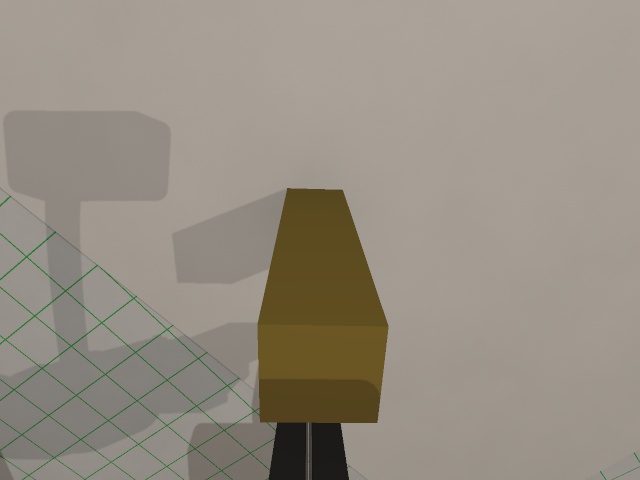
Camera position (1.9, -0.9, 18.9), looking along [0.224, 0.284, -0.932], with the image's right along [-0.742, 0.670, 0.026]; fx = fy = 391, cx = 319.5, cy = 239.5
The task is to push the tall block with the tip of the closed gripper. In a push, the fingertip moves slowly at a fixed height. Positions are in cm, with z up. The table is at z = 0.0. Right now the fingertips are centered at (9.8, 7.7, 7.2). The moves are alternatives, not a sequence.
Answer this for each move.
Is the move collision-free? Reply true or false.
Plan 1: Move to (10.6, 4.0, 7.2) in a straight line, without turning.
true
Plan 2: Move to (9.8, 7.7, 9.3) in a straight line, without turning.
true
